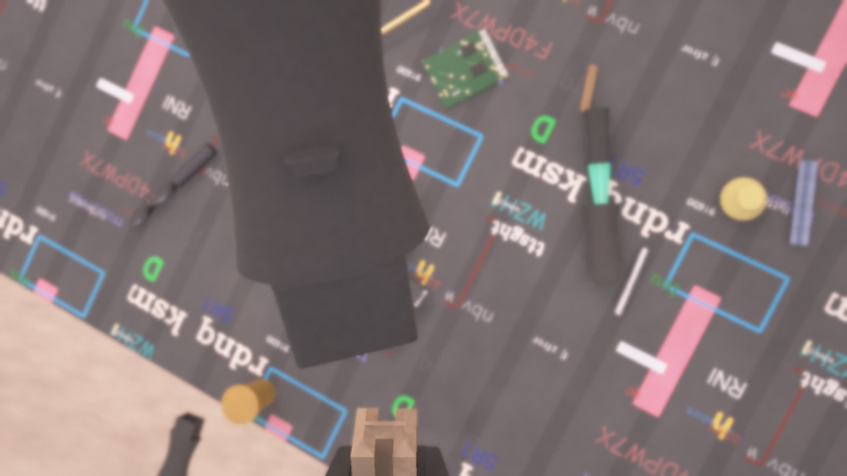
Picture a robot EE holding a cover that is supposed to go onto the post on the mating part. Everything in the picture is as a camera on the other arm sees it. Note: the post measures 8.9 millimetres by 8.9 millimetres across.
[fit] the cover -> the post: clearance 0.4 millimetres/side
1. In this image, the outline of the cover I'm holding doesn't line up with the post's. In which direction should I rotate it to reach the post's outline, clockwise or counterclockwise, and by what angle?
Clockwise, 13°.

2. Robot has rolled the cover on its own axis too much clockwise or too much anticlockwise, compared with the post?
anticlockwise

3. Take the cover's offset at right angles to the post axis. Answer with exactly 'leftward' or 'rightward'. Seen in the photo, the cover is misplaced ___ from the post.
leftward

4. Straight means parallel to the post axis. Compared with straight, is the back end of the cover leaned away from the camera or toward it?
Toward the camera

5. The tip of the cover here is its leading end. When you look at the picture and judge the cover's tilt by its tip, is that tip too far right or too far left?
The tip is too far right.
